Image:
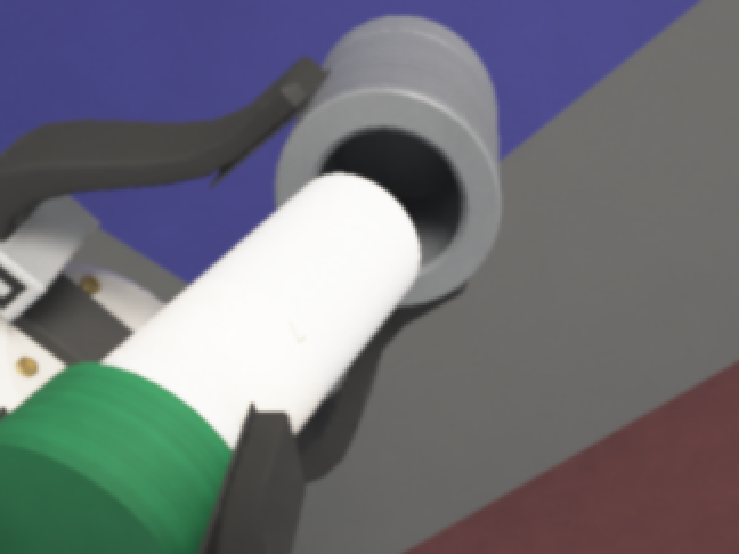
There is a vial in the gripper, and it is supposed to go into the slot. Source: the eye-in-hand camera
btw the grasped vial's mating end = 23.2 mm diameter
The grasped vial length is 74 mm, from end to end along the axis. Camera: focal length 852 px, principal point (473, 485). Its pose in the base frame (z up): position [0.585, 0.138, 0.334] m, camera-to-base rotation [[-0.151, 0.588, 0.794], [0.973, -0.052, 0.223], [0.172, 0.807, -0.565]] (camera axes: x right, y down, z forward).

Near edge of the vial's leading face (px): (366, 184)
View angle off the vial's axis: 37 degrees
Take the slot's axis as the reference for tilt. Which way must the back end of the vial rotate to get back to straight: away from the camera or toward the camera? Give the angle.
Toward the camera, 6°
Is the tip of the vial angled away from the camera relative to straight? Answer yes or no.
no
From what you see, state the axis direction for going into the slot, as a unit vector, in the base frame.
[0.20, 0.21, -0.96]
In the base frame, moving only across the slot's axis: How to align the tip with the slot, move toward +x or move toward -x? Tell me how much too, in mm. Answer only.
3.3 mm -x
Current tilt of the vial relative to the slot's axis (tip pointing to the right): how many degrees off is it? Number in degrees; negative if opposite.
18
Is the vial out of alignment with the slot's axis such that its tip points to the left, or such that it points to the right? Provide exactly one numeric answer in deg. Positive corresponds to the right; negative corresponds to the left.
18
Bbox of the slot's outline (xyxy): [314, 132, 462, 275]
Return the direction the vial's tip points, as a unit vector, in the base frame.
[0.12, 0.51, -0.85]
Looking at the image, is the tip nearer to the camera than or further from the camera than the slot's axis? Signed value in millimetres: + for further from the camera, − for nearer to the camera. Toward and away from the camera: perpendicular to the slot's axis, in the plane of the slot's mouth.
3.9
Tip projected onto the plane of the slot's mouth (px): (361, 222)
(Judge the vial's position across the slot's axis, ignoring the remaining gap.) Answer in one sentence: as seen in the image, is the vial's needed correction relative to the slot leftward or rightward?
Its needed correction is rightward.
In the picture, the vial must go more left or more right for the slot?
More right
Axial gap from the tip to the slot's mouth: 6.9 mm
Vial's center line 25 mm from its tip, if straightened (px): (338, 318)
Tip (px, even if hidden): (357, 240)
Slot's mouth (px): (388, 208)
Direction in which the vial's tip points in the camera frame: [0.33, -0.64, 0.69]
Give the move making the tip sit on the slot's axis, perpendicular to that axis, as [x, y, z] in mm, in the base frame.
[-3.3, 4.4, 0.3]
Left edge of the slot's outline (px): (314, 188)
